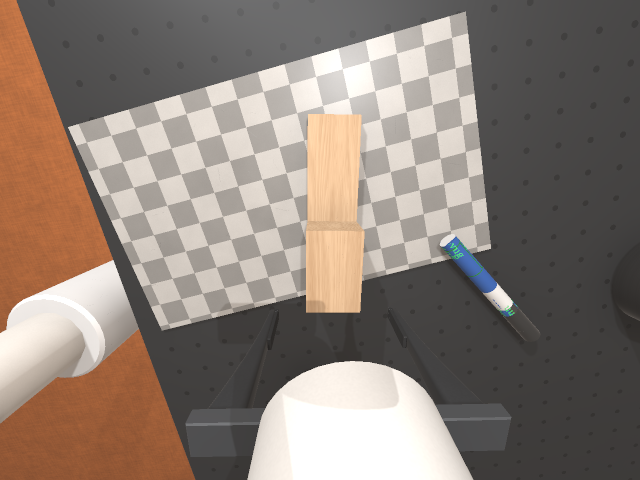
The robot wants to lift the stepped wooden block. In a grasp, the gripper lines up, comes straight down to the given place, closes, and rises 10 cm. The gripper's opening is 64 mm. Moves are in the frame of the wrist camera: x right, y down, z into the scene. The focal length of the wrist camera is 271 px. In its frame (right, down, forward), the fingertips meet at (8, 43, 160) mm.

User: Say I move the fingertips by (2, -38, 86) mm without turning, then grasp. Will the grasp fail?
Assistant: No

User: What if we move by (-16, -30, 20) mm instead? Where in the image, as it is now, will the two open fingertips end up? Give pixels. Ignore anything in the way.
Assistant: (259, 259) and (356, 258)

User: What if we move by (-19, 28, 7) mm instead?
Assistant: (249, 355) and (353, 354)

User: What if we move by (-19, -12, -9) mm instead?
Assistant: (242, 297) and (358, 295)

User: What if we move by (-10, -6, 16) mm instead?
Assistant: (267, 297) and (366, 296)
